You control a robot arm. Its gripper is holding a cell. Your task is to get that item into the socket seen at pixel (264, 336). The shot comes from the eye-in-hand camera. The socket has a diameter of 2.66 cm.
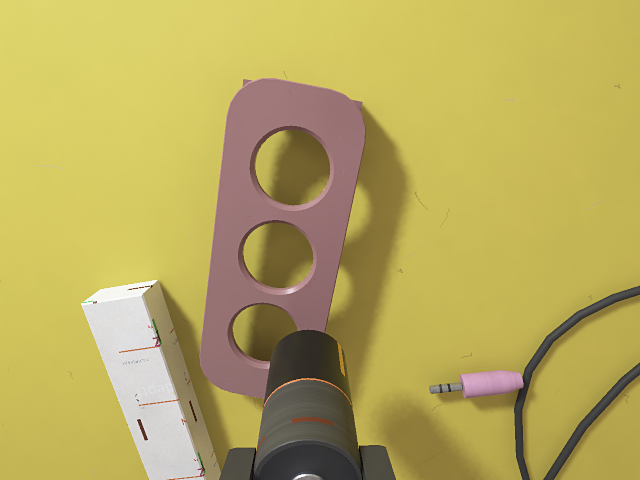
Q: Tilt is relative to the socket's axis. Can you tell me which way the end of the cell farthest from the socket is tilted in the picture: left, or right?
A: Right

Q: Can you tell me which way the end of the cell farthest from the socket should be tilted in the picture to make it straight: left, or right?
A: Left

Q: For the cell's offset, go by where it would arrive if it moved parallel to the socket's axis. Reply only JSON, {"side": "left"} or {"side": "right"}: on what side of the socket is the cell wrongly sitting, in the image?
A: {"side": "right"}

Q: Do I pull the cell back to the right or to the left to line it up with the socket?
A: left

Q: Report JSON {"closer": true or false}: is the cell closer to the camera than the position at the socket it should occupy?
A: {"closer": true}
